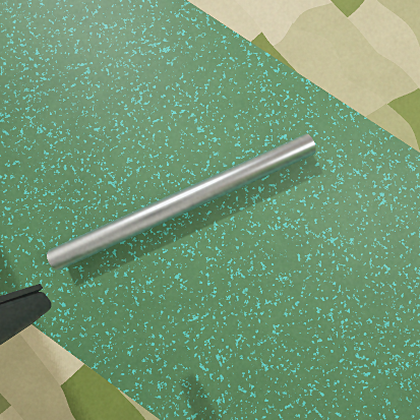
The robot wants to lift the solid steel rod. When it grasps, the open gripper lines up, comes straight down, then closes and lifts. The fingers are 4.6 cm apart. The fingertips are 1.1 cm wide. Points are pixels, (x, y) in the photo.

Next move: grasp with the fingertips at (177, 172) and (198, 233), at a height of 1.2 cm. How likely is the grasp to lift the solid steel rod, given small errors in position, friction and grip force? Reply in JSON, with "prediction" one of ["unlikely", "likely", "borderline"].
{"prediction": "borderline"}
